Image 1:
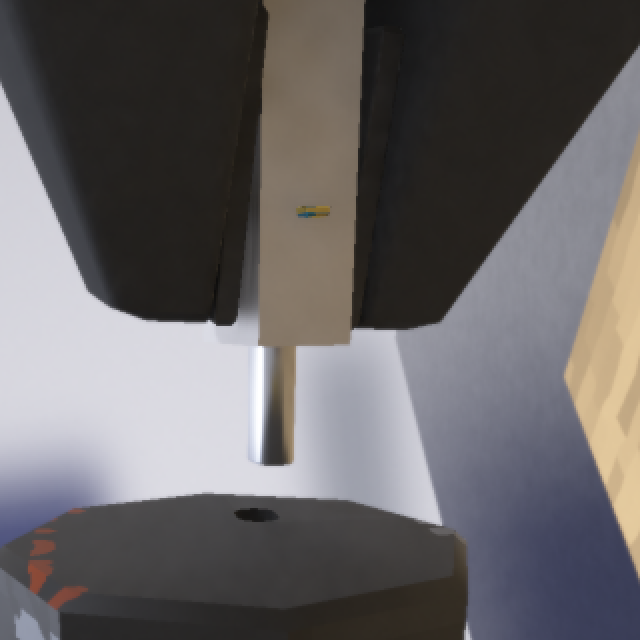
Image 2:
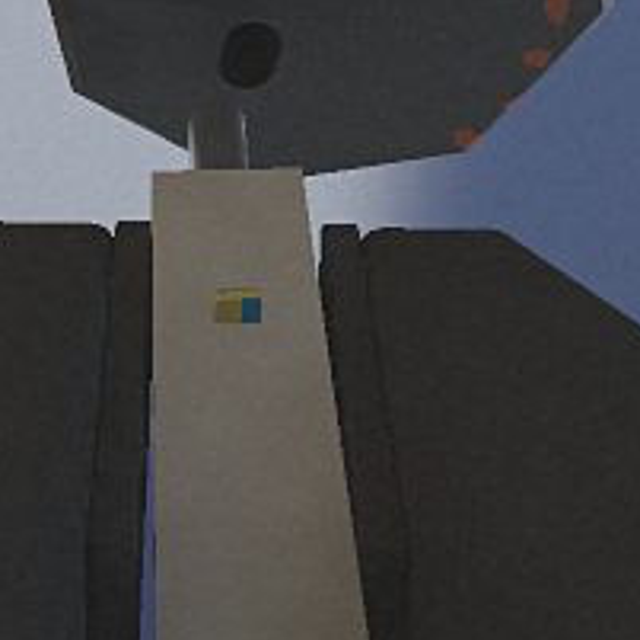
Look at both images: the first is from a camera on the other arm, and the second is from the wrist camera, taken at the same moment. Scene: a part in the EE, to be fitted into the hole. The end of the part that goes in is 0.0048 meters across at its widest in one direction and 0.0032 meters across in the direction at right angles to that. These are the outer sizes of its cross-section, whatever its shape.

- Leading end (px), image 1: x=270, y=461
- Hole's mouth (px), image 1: x=256, y=514
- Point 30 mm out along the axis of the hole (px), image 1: x=261, y=106
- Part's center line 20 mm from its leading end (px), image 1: x=274, y=202
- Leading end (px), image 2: x=216, y=131
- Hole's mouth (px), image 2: x=249, y=56
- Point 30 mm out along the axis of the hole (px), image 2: x=299, y=527
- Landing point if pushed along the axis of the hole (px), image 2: x=213, y=86
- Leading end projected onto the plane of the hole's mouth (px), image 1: x=269, y=507

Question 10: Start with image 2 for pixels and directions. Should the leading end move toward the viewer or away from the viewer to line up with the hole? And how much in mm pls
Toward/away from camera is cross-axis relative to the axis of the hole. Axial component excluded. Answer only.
2.0 mm toward

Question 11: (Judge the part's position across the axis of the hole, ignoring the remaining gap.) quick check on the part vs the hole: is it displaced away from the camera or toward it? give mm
away from the camera, 2.0 mm

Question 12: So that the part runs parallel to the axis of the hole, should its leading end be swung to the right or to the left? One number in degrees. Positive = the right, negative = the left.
0.0

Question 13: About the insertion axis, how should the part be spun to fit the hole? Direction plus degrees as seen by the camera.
CW 12.3°

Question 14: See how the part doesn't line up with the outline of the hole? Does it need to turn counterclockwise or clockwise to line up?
clockwise
